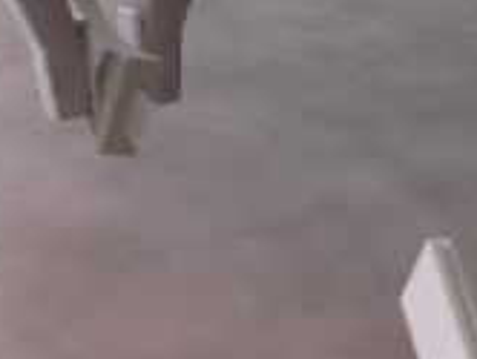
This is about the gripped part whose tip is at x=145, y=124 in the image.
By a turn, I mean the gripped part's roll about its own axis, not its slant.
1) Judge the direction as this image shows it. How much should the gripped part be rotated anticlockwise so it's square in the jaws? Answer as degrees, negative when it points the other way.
15.5
